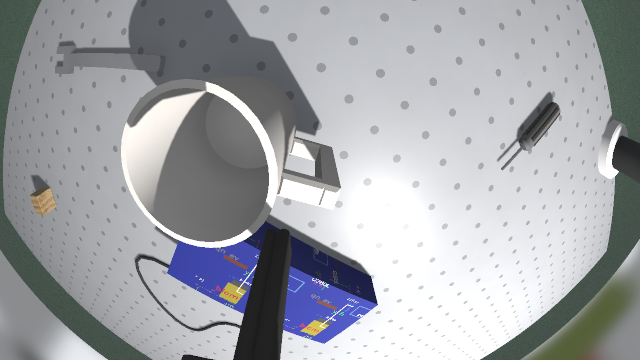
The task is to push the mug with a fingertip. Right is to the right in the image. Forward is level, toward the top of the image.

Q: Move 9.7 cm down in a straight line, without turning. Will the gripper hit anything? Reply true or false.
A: true
